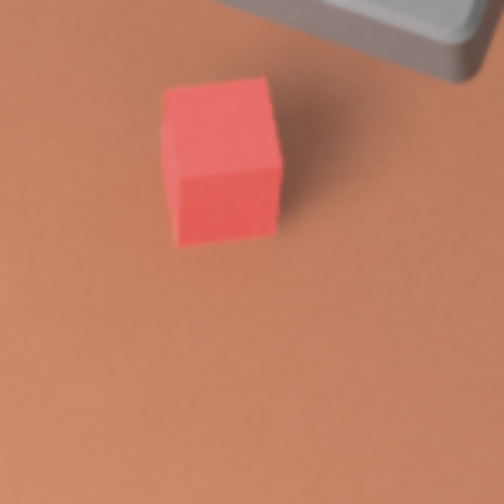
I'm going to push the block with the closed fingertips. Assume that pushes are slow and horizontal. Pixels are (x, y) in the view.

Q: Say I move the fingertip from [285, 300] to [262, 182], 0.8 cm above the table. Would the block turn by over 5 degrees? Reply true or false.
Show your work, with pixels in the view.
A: In the view, it goes mostly up.
The center of mass is at [220, 163]. Projected to the push's height, it's at [219, 180].
The push's line passes right of the center of mass.
Pushing up, right of the center of mass, turns it counterclockwise.
Answer: true
